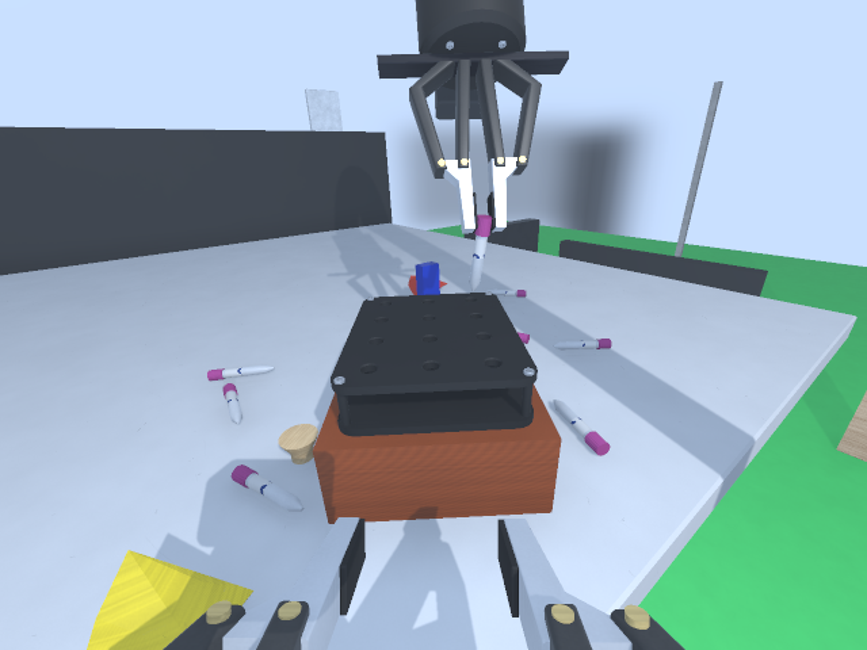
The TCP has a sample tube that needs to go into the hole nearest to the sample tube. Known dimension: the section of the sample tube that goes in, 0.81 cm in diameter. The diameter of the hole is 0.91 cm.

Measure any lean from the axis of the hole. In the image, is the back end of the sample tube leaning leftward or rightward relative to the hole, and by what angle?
Rightward, 8°
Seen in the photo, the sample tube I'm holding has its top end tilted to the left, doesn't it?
No
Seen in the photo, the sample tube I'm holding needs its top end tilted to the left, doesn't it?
Yes
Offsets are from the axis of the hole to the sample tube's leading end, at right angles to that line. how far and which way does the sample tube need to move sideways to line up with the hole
2 mm left
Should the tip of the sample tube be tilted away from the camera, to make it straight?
No
